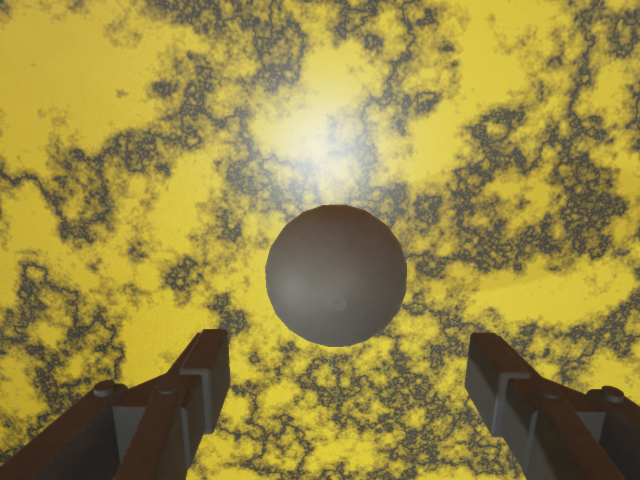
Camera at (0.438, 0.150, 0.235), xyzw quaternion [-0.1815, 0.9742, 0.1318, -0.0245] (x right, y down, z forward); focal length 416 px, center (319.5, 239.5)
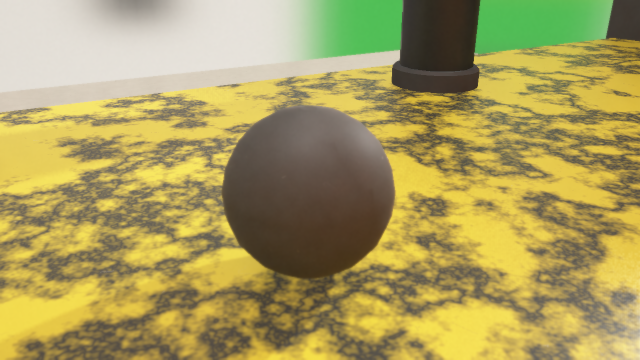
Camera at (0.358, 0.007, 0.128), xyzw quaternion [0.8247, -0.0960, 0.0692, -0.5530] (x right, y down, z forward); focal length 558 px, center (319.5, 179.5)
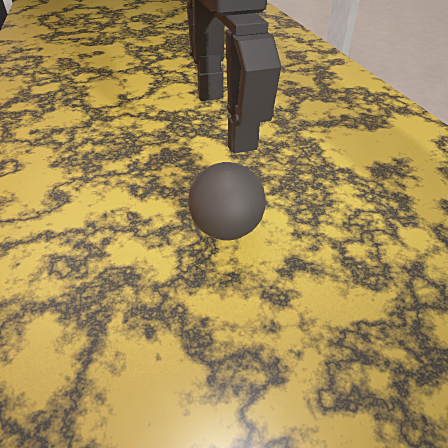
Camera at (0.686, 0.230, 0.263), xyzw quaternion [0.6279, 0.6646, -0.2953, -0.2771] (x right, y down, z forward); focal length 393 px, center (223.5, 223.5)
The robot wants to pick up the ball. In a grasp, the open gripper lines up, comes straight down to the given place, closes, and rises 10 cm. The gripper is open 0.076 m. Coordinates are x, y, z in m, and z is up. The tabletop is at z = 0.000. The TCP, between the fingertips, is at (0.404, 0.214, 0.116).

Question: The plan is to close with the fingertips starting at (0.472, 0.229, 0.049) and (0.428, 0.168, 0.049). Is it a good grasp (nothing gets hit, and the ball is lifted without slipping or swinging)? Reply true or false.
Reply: false
